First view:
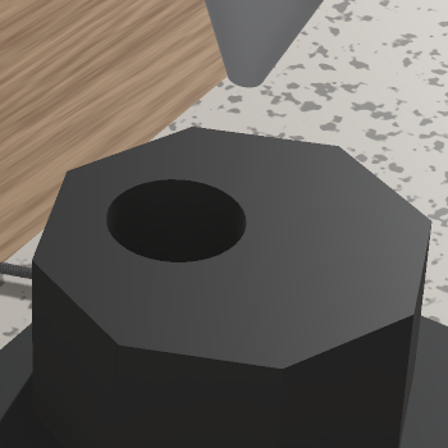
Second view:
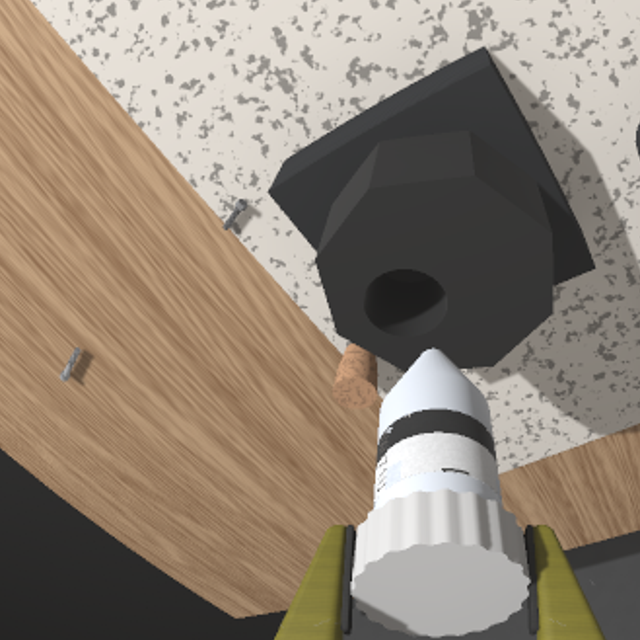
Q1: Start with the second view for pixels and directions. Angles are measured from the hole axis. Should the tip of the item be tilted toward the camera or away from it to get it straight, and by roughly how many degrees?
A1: Toward the camera, 6°

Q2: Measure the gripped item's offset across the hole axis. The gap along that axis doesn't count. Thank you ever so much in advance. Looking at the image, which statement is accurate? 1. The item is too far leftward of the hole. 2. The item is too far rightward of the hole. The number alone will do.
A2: 2

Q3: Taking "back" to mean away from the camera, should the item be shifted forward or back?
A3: back

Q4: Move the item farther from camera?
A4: Yes
